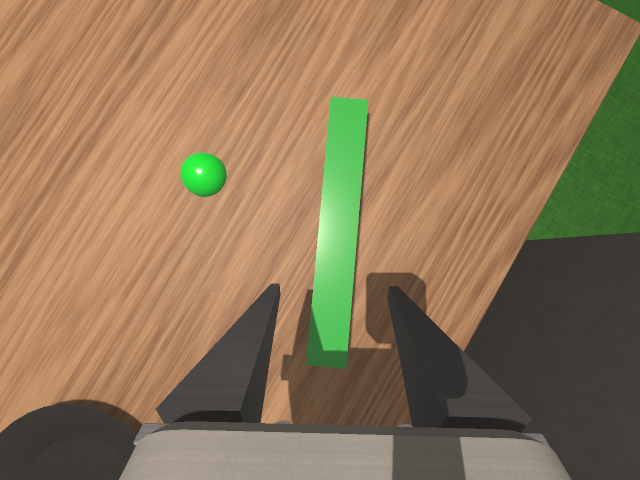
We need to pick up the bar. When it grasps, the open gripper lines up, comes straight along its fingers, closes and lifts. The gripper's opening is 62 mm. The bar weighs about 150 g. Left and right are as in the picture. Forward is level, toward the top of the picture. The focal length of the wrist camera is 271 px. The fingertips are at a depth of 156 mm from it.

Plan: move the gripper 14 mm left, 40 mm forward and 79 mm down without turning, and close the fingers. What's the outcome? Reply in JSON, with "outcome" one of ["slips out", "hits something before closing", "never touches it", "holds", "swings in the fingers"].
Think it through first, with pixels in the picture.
Open fingertips: [278, 231] and [349, 232]
Their height above the table: 11 mm
Way in: a finger hits the bar at [354, 246].
Answer: {"outcome": "hits something before closing"}
